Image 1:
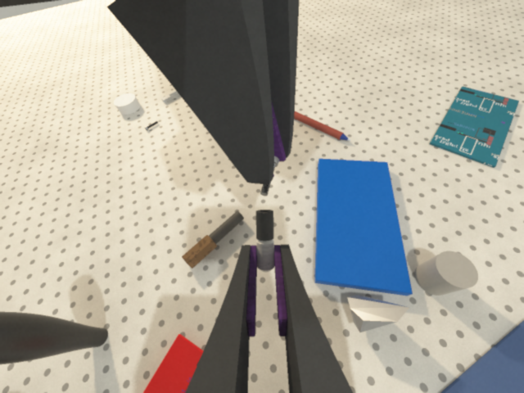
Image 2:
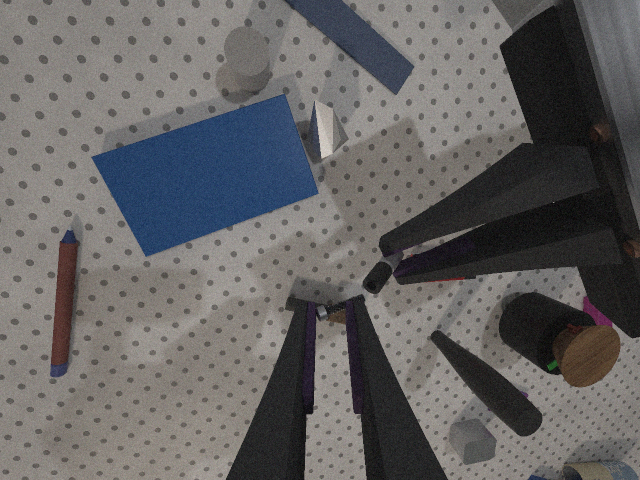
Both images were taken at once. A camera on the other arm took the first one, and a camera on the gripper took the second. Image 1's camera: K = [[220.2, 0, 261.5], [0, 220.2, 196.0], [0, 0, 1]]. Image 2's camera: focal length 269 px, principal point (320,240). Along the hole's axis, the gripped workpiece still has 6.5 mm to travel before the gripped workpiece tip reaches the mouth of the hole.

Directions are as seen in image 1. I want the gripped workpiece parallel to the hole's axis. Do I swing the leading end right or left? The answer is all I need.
right
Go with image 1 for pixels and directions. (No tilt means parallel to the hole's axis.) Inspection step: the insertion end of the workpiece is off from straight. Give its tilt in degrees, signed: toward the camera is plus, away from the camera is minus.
31°
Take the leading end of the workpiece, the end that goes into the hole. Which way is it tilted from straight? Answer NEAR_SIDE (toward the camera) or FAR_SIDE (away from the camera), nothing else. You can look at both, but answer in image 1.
NEAR_SIDE
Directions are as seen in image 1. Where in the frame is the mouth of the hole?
(264,211)
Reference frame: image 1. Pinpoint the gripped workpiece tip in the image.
(263,194)
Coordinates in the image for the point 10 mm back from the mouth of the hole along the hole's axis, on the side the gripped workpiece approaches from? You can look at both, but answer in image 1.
(264,185)
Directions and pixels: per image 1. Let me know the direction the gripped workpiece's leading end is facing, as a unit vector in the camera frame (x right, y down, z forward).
[-0.25, 0.89, -0.38]
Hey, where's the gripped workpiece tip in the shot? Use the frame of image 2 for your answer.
(363,298)
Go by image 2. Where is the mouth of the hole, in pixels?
(371,286)
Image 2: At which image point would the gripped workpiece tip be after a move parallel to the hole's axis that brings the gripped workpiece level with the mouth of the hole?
(371,286)
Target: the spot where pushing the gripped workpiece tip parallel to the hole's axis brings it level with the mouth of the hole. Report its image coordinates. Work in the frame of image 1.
(264,211)
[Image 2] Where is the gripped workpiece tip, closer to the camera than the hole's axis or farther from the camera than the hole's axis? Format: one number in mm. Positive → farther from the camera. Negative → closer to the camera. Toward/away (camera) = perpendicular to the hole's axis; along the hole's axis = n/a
0.0
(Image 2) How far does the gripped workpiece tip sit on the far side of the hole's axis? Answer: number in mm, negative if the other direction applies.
0.0
